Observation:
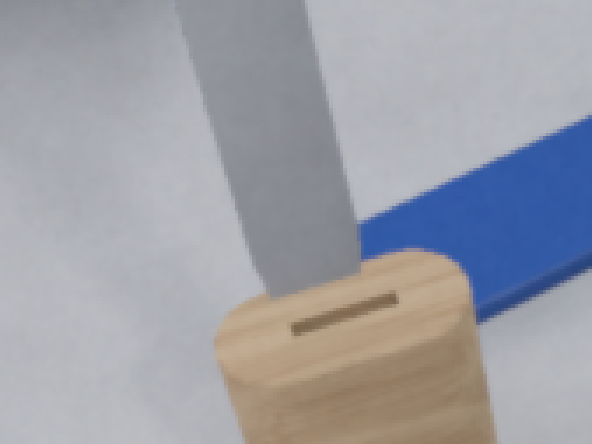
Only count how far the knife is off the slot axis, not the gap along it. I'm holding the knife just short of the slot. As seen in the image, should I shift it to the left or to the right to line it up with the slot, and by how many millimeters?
To the right, 3 mm
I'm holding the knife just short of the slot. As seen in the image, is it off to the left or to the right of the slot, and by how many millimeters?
To the left, 3 mm
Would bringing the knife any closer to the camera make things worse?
Yes
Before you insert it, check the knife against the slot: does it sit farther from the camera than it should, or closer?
Closer
